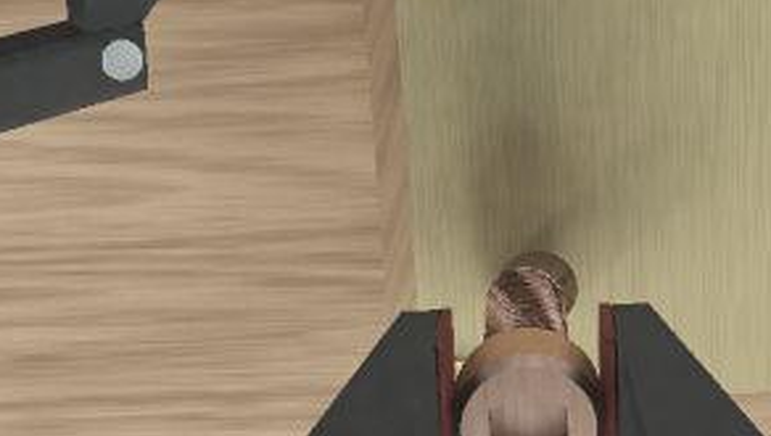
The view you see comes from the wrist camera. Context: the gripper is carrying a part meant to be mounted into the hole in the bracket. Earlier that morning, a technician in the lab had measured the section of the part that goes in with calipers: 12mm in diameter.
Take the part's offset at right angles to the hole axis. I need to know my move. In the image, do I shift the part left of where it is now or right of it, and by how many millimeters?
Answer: Right of it, 2.0 mm

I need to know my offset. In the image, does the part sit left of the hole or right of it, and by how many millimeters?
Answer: Left of it, 2.0 mm

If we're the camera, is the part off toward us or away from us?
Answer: away from us
